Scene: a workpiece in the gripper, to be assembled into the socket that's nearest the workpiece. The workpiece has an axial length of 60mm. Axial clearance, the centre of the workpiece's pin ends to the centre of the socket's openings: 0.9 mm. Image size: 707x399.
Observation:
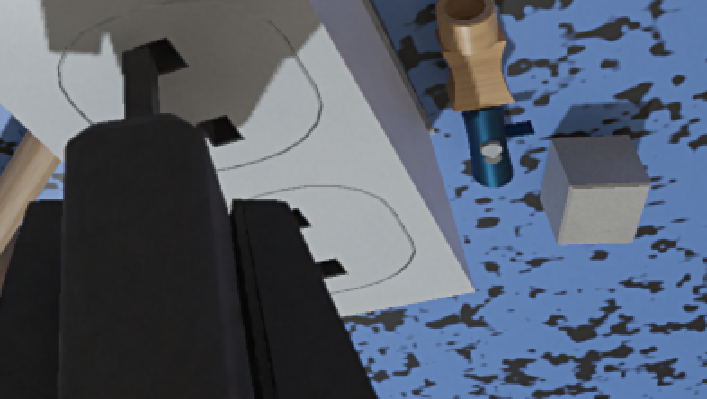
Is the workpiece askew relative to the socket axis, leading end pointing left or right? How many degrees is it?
left, 1°
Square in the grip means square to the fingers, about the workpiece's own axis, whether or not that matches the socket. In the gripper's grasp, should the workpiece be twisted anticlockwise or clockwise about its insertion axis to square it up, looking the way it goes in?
Clockwise
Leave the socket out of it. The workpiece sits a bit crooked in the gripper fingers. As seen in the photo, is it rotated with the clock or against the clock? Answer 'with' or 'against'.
against
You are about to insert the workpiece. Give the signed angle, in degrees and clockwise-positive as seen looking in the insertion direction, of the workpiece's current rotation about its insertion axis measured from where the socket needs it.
+15°
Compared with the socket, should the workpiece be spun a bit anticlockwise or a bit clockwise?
anticlockwise
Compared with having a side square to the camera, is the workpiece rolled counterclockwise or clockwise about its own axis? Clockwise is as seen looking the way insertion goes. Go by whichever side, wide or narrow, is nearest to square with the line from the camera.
counterclockwise
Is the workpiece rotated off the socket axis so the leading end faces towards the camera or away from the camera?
towards
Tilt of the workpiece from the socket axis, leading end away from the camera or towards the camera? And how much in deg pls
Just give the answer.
towards, 3°
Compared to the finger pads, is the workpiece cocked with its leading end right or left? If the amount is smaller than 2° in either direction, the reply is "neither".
neither
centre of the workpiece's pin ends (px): (155, 99)
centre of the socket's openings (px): (192, 96)
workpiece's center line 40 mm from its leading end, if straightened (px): (162, 366)
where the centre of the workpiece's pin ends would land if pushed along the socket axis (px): (154, 94)
